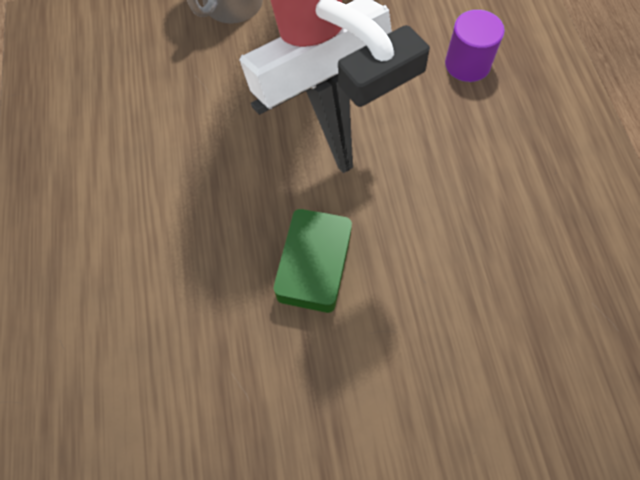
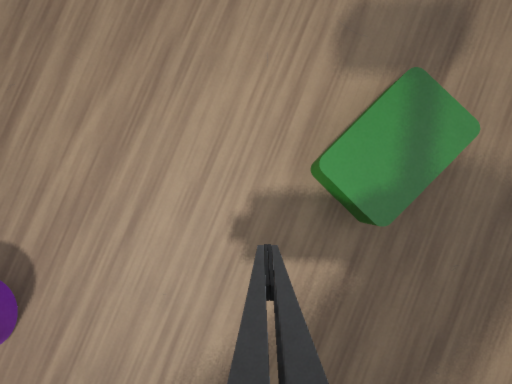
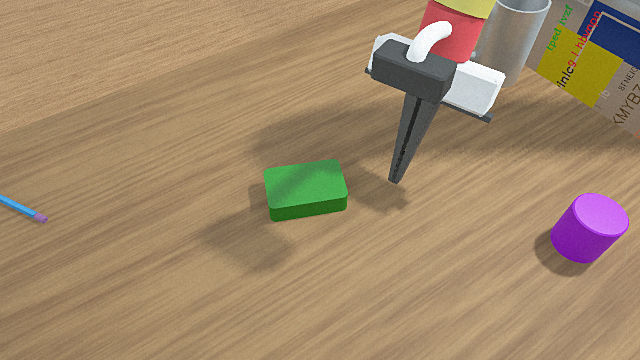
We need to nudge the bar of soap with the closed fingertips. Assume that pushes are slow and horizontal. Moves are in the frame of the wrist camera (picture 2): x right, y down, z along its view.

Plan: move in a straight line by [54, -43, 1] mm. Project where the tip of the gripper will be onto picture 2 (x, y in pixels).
[355, 180]

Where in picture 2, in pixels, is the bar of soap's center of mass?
[388, 150]

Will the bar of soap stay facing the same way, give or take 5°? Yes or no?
Yes

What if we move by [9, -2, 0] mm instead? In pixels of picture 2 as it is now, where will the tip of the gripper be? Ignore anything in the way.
[281, 246]
